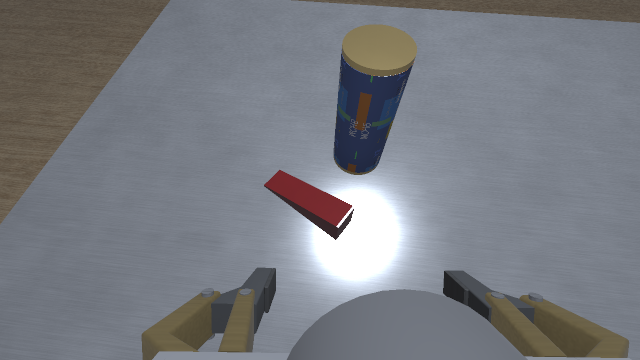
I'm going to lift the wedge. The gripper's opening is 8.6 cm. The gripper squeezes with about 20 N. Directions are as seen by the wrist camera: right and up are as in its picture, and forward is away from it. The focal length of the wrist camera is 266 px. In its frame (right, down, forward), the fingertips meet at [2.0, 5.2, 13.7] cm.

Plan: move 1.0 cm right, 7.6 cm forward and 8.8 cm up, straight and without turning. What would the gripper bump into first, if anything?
Nothing

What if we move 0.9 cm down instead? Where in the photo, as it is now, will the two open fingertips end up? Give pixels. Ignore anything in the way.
[276, 296] and [443, 298]

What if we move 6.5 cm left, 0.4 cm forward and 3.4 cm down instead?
[154, 341] and [316, 343]

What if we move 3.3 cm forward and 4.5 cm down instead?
[284, 330] and [419, 332]
